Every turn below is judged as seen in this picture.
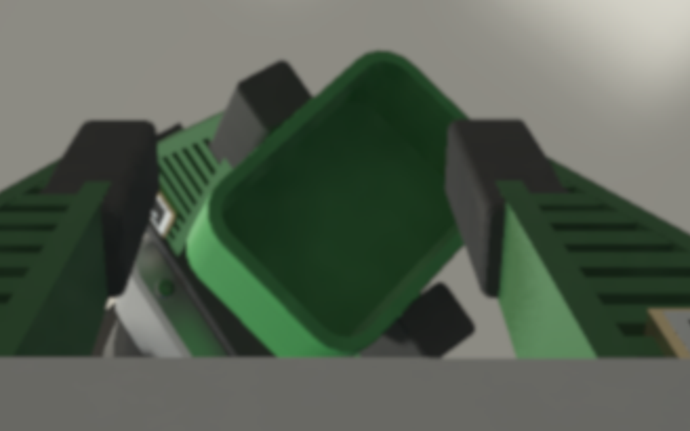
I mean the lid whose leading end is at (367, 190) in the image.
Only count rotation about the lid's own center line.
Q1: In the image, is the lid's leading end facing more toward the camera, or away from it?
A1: toward
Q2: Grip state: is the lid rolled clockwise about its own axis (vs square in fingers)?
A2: no
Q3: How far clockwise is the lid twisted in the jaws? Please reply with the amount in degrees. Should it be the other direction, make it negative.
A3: -11
